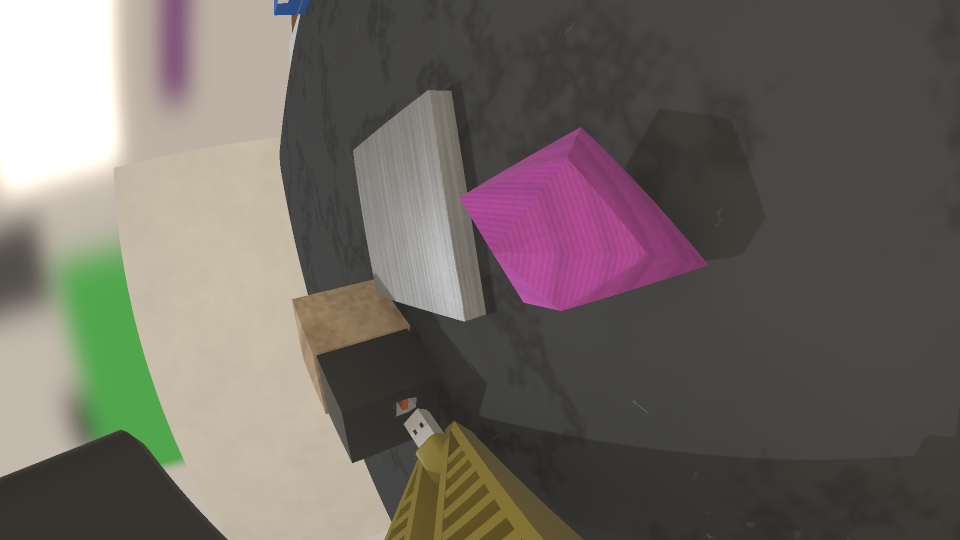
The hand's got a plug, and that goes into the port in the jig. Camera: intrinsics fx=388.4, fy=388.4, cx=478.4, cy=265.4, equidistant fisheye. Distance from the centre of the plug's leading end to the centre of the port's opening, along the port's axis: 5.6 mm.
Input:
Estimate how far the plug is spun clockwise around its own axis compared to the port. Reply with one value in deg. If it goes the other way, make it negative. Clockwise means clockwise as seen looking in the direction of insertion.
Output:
39
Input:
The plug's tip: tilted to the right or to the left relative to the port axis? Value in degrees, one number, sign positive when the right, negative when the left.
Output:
0
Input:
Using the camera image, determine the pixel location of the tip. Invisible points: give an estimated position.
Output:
(417, 416)
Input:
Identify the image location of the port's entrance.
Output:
(406, 405)
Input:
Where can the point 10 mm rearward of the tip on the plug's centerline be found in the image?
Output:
(432, 438)
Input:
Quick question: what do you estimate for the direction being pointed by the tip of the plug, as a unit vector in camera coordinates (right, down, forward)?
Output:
[-0.56, -0.52, 0.64]
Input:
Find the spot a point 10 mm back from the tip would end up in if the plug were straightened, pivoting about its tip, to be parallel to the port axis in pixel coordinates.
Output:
(432, 438)
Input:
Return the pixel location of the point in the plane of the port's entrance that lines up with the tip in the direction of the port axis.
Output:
(409, 404)
